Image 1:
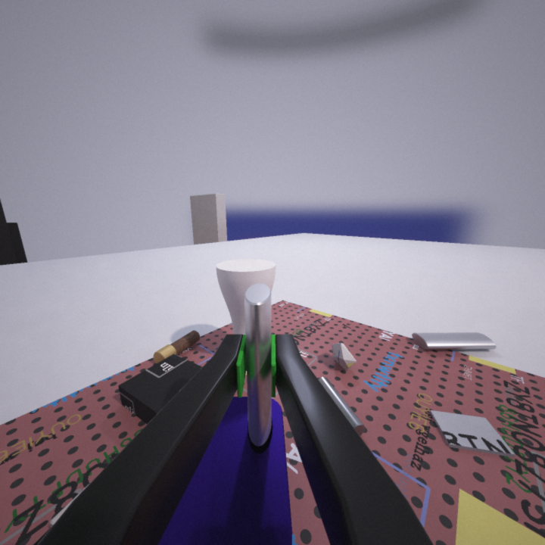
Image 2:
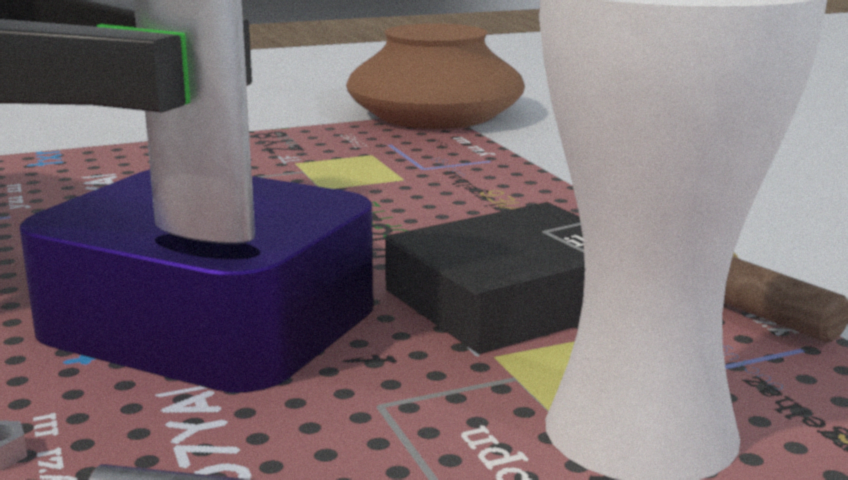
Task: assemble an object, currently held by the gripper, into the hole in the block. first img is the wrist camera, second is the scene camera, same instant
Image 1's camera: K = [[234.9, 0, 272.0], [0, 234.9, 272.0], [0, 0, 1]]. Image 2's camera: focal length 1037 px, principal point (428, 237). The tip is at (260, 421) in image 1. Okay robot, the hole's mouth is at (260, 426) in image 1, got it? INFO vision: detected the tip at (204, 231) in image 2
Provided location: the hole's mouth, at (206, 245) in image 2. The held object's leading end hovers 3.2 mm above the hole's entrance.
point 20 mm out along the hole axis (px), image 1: (259, 391)
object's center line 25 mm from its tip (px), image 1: (259, 376)
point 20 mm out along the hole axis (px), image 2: (200, 158)
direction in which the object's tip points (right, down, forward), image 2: [0.00, 0.94, 0.35]
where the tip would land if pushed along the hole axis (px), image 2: (205, 245)
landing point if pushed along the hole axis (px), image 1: (260, 426)
